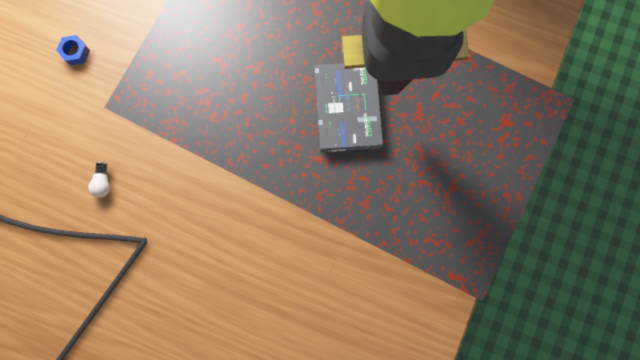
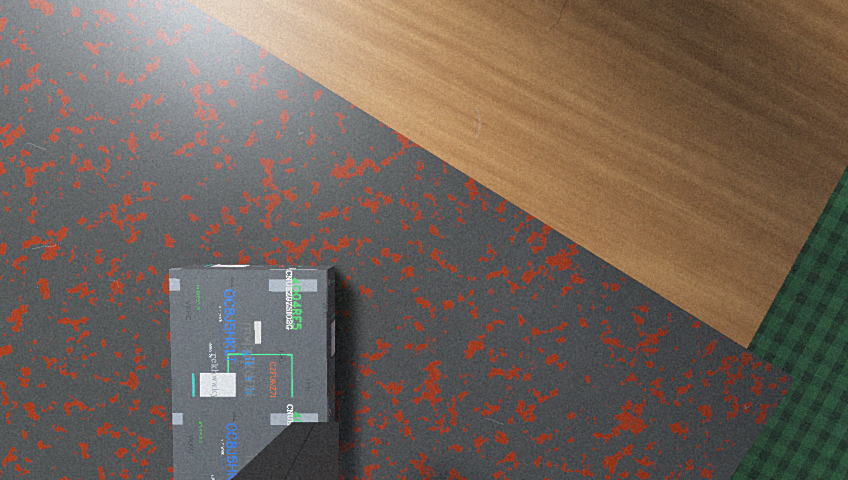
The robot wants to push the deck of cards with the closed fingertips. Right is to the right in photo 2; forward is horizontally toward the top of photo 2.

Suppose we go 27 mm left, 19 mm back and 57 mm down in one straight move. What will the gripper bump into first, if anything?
The deck of cards
